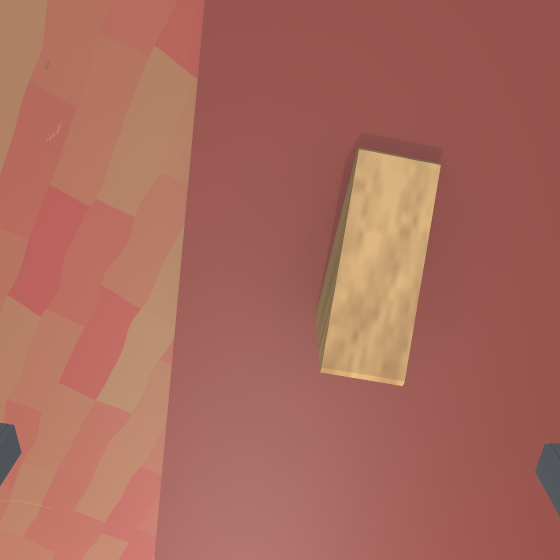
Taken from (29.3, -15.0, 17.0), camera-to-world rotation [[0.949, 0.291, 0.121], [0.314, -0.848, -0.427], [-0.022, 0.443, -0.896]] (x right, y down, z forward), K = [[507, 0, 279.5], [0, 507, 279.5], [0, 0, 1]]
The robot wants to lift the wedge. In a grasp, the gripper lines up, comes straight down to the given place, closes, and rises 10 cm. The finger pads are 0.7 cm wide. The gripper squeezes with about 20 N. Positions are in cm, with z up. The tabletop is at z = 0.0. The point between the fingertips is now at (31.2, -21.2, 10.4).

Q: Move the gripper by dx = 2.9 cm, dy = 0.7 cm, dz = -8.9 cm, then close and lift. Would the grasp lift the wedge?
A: Yes

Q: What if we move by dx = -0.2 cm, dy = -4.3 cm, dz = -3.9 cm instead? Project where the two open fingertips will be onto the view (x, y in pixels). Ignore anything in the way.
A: (63, 445) and (386, 457)
